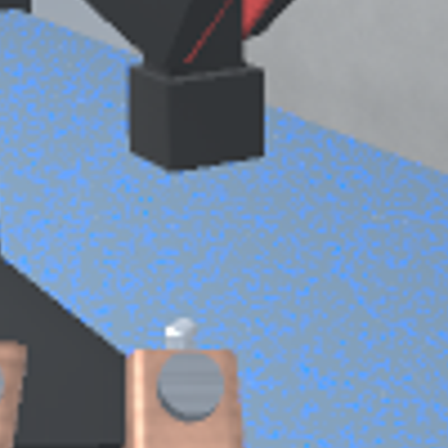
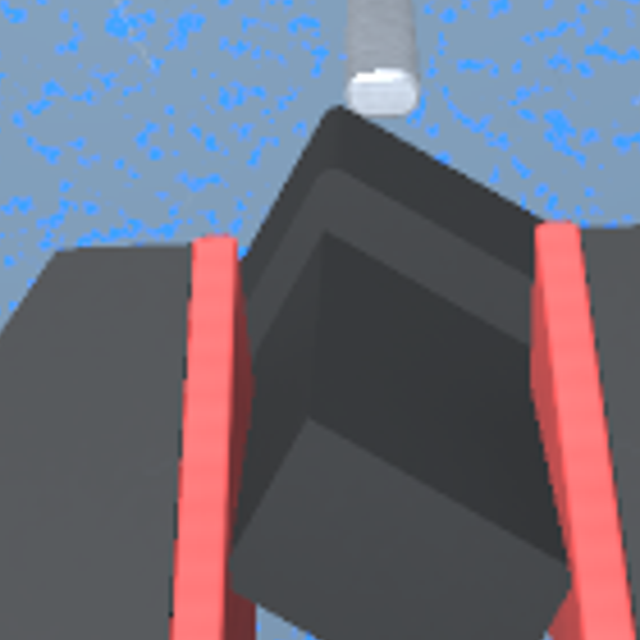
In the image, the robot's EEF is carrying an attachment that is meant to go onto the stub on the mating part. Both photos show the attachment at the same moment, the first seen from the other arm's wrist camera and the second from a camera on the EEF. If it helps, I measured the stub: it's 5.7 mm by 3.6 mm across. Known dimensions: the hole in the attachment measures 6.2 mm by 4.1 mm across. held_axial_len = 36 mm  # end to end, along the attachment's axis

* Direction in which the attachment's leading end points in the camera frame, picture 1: [0.02, 0.99, 0.15]
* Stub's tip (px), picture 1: (181, 324)
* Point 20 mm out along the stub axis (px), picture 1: (191, 200)
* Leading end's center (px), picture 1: (196, 154)
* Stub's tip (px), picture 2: (383, 97)
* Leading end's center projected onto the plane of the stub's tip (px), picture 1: (182, 325)
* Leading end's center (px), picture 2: (391, 265)
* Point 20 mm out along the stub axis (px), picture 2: (388, 211)
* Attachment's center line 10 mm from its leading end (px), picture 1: (195, 88)
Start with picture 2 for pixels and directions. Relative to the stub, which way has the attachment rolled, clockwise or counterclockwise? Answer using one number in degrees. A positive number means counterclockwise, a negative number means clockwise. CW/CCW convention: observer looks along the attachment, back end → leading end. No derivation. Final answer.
-31.7
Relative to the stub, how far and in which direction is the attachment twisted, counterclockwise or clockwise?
It's twisted 31.7° clockwise.
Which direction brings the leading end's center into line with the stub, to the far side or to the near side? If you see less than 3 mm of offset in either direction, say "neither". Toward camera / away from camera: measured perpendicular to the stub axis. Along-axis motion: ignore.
neither
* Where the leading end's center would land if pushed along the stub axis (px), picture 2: (384, 99)
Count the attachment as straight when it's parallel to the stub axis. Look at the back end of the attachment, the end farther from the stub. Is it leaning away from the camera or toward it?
Toward it
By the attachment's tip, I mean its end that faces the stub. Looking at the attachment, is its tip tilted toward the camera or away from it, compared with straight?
away
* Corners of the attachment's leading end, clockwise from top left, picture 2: (332, 98), (565, 230), (451, 433), (218, 300)
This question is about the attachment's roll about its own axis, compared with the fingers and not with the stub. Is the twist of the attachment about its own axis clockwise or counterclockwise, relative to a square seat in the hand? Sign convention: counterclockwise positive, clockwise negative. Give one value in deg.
-31.7
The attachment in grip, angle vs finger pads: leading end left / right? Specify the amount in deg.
0.5° right
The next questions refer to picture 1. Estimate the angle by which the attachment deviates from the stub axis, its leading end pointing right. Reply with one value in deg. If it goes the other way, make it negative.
5.7
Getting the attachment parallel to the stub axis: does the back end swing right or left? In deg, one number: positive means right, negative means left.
5.7
